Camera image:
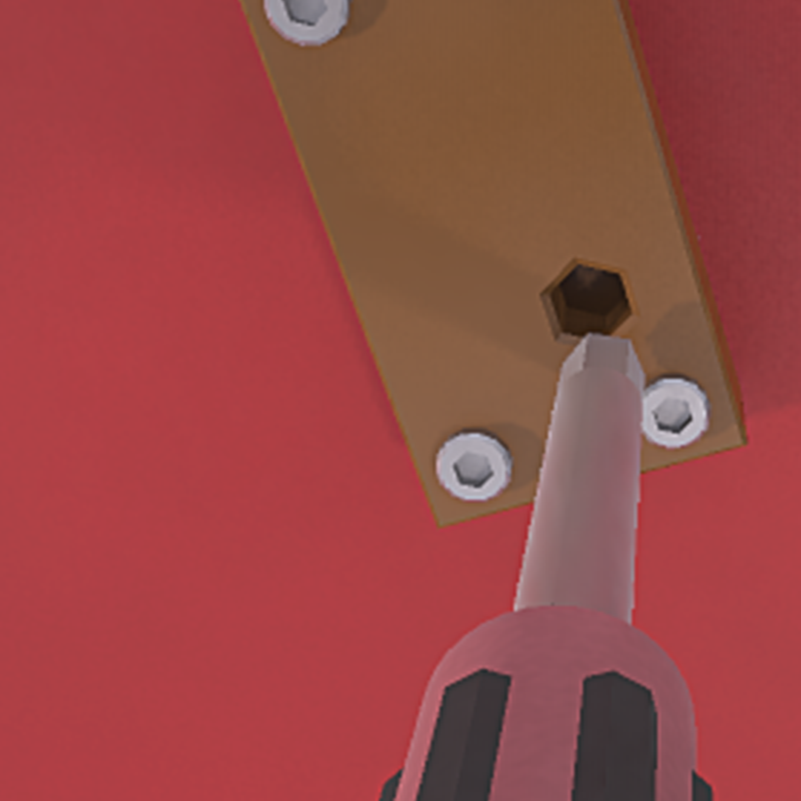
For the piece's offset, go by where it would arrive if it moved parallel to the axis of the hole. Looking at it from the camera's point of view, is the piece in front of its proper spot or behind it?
behind
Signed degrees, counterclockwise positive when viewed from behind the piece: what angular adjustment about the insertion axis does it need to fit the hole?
-5
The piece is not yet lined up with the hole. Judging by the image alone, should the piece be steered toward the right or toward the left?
Toward the left
